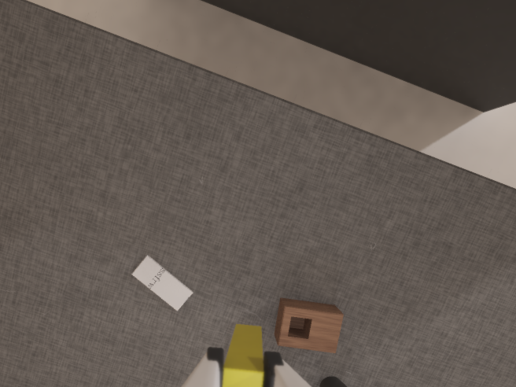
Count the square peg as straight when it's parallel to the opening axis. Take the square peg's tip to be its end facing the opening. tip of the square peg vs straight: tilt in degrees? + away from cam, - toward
+9°
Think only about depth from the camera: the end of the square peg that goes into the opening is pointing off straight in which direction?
Away from the camera
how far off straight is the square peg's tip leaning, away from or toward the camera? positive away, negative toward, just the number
+9°
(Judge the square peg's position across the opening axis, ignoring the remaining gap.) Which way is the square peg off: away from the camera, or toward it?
toward
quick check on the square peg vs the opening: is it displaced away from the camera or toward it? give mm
toward the camera, 36 mm
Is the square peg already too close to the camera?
Yes
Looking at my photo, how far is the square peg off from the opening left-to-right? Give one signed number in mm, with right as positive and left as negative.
-35 mm
